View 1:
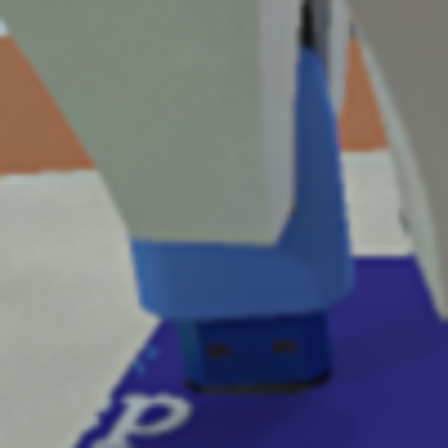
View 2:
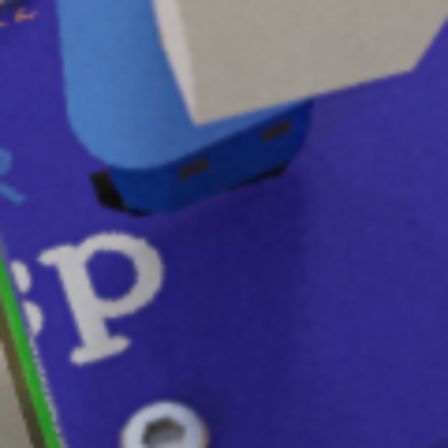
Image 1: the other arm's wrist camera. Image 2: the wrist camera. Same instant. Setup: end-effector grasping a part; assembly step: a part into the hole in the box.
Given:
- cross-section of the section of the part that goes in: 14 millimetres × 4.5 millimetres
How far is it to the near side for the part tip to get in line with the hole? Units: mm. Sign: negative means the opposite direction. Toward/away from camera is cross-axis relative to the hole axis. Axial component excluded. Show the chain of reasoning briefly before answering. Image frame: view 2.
View 2: tip at [219, 164], hole at [200, 169]
View 1: tip at [259, 372], hole at [255, 381]
Let g be the gap along the axis, d the offset away from view 2's camera, and s the offset to the right in view 2
s ≈ 1.3 mm
In view 2 it looks 0.2 mm out along the axis: 0.66 g + 0.75 d - 0.01 s = 0.2
In view 1 it looks 0.7 mm out along the axis: 0.89 g + 0.38 d - 0.23 s = 0.7
Solving: g = 1.6 mm, d = -1.1 mm
Final answer: -1.1
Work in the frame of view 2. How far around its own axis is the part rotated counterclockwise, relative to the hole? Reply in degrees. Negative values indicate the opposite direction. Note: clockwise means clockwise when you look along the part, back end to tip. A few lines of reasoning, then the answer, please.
Across its tip, its midline runs from [126, 205] to [308, 123]
Matched to the hole, that would run from [119, 190] to [316, 138]
So it's rolled about 11° counterclockwise
Final answer: +11
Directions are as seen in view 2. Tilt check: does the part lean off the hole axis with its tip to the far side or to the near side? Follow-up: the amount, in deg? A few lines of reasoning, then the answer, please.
Tip at [219, 164]
10 mm back along its center line: [218, 71]
If it were straight, that would be at [204, 61]
The difference has a component of 10.3 px to the near side
At about 11.26 px/mm, that's 10.3 / 11.26 = 0.9 mm
Its back end leans asin(0.9 / 10) = 5° that way, so its tip points to the far side
Final answer: Far side, 5 deg
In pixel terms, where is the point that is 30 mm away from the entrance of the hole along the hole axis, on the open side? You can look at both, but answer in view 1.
[207, 90]
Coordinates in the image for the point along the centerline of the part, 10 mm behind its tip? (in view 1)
[246, 283]
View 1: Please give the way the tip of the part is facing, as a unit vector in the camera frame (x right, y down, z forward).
[0.07, 0.88, 0.47]
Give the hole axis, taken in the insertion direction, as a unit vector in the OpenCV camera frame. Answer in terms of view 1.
[0.11, 0.92, 0.37]
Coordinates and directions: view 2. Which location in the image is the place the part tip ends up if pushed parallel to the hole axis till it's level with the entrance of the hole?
[221, 180]
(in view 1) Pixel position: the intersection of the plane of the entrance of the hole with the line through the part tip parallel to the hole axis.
[261, 388]
